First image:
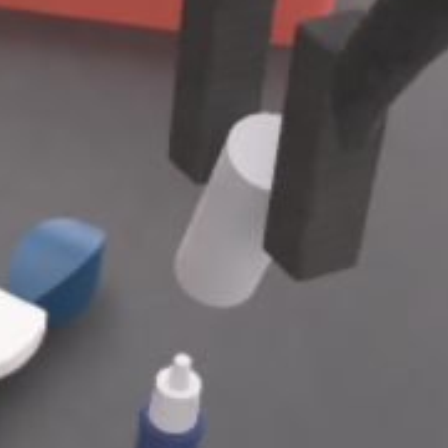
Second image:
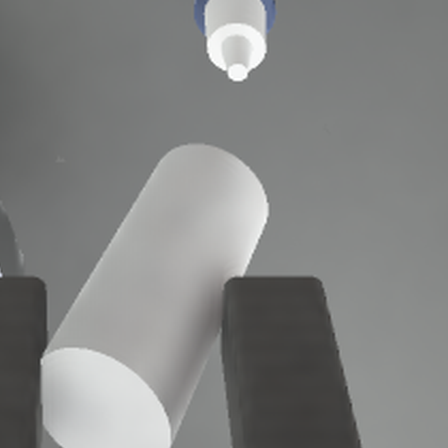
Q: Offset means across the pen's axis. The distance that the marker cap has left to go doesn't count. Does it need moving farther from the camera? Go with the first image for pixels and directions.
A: Yes.
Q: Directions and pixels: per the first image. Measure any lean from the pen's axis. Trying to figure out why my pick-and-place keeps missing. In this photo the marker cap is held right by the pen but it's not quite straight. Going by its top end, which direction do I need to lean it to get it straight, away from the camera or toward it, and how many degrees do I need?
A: Away from the camera, 17°
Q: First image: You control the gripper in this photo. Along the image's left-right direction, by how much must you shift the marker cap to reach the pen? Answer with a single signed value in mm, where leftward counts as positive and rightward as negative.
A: +3 mm
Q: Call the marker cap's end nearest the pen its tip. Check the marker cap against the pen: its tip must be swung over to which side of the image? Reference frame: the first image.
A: Right
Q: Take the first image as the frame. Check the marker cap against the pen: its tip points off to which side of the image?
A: Left
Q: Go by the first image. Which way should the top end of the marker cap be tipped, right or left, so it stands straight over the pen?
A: It should be tipped left.
